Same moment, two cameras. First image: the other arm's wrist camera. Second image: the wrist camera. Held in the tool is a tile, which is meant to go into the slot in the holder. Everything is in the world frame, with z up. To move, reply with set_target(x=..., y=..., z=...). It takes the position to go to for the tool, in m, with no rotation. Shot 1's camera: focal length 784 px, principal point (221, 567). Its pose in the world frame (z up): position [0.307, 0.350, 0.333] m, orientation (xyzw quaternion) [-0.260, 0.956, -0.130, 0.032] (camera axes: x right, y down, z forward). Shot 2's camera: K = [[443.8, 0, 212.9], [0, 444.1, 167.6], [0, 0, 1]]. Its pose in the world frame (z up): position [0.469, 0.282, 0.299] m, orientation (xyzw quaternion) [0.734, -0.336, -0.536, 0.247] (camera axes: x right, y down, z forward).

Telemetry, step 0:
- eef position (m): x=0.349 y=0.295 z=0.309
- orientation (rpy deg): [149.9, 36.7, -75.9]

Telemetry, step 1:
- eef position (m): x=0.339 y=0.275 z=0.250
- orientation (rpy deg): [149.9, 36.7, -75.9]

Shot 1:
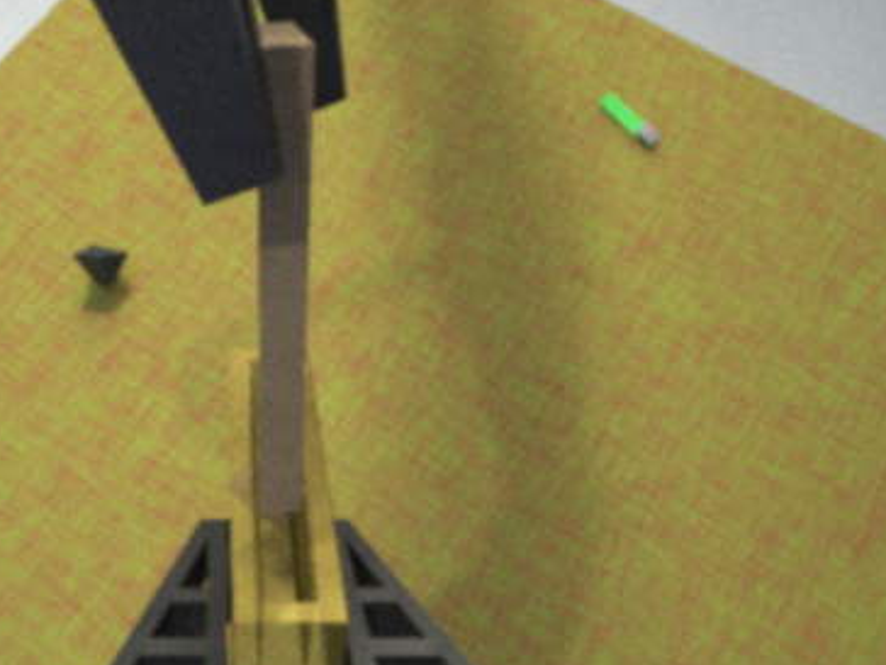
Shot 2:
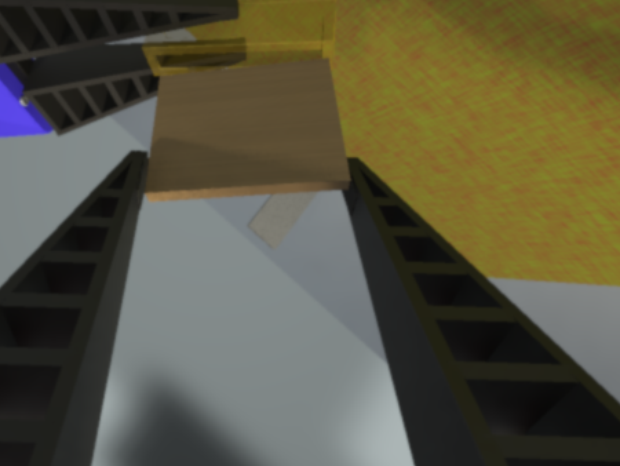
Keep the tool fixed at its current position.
set_target(x=0.339, y=0.275, z=0.250)
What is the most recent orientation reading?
[149.9, 36.7, -75.9]
